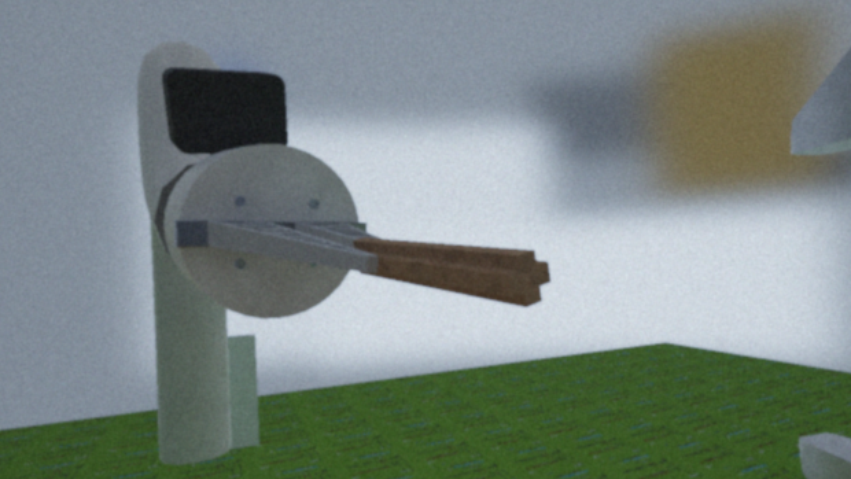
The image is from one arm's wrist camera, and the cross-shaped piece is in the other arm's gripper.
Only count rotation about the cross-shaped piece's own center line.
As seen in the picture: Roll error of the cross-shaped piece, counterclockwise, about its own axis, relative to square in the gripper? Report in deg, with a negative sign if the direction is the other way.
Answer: 13

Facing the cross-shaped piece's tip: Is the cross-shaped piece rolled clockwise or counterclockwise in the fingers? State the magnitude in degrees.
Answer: Counterclockwise, 13 deg

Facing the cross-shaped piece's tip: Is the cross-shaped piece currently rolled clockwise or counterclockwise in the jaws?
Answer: Counterclockwise
